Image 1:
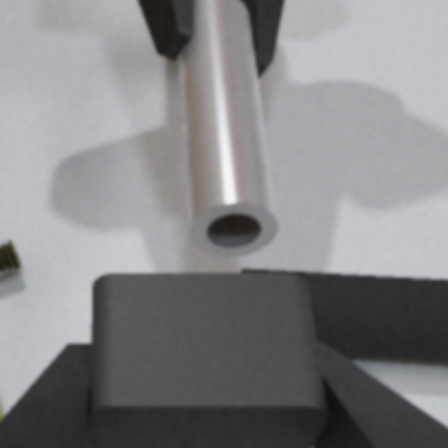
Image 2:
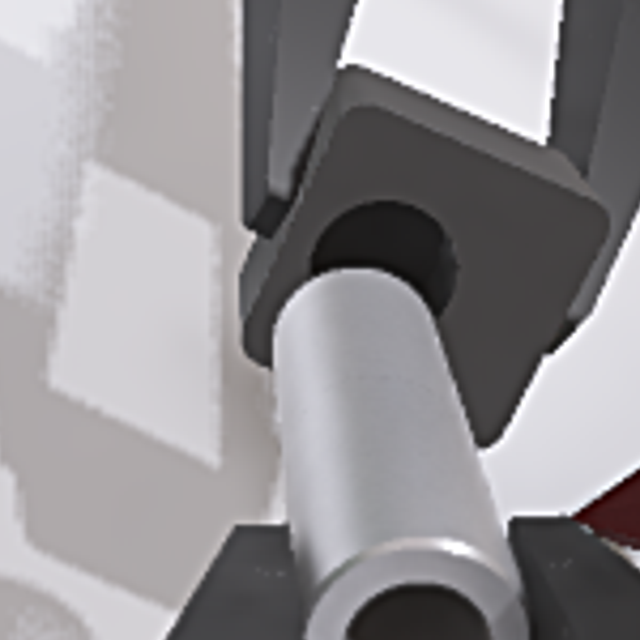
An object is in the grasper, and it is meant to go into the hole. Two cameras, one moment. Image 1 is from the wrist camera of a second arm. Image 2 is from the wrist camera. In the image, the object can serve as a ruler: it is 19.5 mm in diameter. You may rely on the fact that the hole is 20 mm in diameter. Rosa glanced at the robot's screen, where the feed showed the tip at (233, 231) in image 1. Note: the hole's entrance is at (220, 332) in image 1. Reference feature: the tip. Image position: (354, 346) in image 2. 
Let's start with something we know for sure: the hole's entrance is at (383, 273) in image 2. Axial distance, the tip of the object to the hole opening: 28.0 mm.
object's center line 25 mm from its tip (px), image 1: (225, 149)
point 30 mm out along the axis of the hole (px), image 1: (211, 216)
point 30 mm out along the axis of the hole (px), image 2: (404, 349)
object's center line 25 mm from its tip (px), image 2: (371, 426)
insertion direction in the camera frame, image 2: [-0.02, -0.36, 0.93]
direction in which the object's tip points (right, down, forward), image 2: [-0.02, -0.36, 0.93]
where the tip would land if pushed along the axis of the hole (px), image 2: (340, 275)
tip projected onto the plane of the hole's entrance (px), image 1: (244, 339)

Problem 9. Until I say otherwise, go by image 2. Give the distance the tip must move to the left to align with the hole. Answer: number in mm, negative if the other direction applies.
-5.6

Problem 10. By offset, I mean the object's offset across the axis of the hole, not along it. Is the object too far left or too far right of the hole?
left

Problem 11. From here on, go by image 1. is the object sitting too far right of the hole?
yes

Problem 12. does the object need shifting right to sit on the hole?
no
